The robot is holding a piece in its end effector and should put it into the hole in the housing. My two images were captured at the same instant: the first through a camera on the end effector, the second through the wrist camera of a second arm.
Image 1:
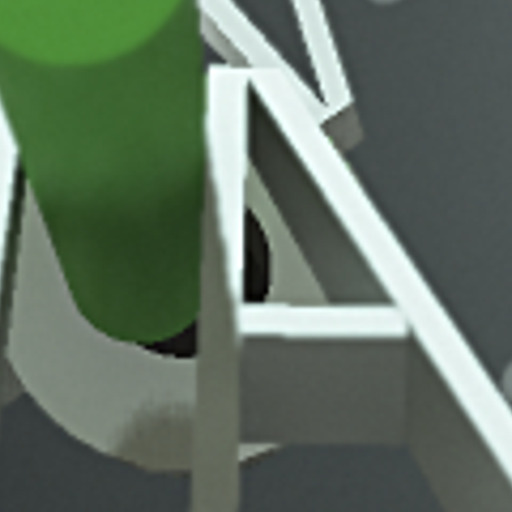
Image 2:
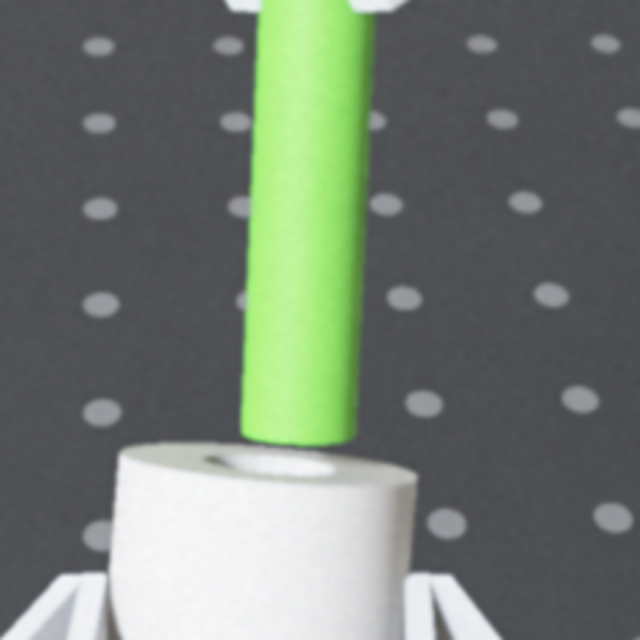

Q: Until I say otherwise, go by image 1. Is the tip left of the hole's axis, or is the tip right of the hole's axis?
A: left
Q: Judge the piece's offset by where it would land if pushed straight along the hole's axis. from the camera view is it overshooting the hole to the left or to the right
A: to the left
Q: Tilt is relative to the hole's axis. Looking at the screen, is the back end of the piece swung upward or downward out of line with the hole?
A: upward
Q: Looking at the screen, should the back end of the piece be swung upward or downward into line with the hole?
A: downward
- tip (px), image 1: [141, 267]
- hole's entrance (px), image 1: [184, 267]
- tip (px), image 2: [298, 434]
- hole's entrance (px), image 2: [269, 464]
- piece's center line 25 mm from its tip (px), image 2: [314, 88]
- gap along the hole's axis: 0.003 m
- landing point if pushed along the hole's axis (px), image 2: [295, 468]
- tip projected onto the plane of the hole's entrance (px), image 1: [142, 271]
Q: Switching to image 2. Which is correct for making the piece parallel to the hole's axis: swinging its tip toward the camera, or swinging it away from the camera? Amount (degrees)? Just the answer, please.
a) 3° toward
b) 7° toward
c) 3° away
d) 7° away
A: a
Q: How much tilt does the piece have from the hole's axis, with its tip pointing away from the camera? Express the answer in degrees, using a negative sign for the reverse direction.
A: 3
